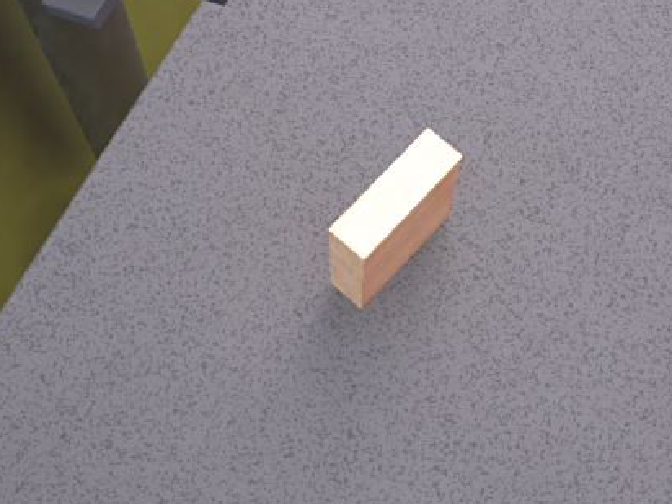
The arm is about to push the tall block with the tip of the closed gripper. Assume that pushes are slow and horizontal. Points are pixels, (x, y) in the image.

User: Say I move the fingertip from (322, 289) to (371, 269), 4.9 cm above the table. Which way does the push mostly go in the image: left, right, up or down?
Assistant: right

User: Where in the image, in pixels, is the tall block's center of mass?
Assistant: (393, 222)

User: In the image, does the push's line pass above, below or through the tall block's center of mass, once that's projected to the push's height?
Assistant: Below it

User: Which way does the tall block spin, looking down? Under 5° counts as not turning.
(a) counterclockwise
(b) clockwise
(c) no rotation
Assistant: a
